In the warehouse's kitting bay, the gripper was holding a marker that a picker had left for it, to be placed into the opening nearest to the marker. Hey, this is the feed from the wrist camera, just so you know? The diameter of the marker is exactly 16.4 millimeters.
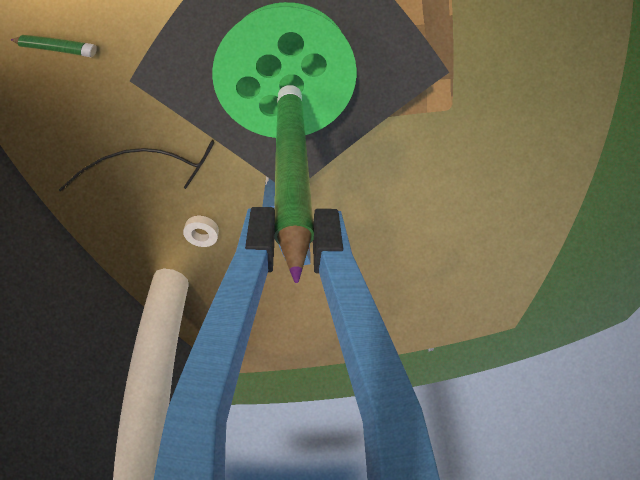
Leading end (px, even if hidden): x=289, y=95
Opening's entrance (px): x=291, y=85
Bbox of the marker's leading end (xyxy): [279, 85, 300, 103]
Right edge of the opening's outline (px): x=304, y=86
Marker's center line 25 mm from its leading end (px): x=290, y=112
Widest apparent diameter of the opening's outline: 25 px
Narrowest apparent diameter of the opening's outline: 22 px
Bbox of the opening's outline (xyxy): [279, 74, 304, 96]
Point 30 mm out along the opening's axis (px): x=290, y=100
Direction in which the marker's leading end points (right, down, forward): [-0.08, -0.80, 0.59]
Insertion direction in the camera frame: [-0.04, -0.74, 0.67]
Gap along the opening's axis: 23 mm
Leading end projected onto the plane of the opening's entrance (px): x=290, y=84
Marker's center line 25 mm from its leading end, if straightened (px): x=288, y=109

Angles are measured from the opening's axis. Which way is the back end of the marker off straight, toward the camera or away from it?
Away from the camera, by 5°.

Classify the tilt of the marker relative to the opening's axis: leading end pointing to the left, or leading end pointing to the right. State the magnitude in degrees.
Left, 2 degrees

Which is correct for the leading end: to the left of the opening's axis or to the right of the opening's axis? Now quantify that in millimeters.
Left, 1 mm

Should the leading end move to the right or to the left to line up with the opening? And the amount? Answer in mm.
Right, 1 mm
